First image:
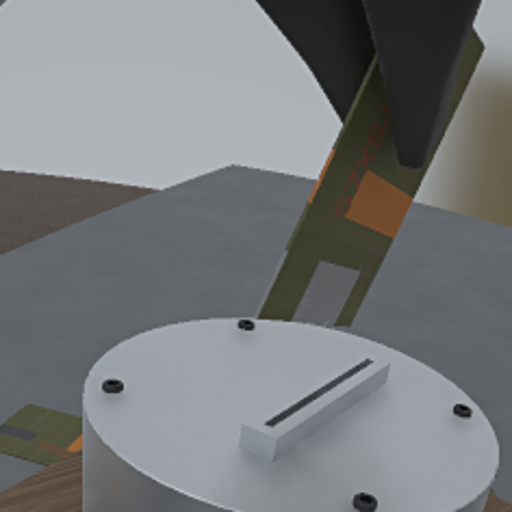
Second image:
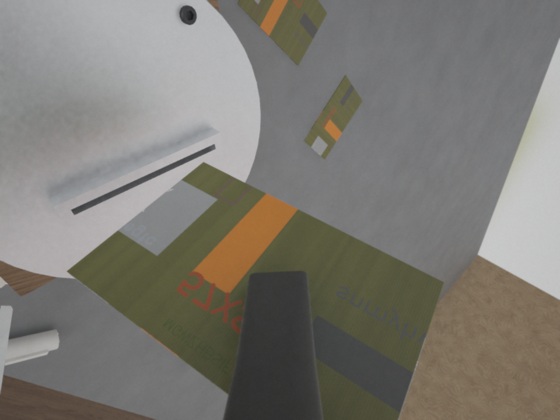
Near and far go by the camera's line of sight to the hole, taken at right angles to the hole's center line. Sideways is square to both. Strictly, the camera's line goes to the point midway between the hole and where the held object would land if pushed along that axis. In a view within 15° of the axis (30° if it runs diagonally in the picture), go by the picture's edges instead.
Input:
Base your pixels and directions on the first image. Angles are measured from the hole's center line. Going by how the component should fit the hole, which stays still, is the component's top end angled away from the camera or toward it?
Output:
The top end is angled 11.5 degrees away from the camera.

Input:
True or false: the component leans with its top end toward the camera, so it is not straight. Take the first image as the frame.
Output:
False

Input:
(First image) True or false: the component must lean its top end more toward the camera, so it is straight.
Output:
True

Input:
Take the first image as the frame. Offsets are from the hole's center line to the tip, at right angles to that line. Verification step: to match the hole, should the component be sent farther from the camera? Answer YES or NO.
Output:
YES

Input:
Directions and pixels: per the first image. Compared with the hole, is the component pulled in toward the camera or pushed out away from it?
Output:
Pulled in

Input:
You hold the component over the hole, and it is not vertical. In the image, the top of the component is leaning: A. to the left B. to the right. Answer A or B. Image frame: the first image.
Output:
B

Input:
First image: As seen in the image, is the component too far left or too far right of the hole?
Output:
Too far left

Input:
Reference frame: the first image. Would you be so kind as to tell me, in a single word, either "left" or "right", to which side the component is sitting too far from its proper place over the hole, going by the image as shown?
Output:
left
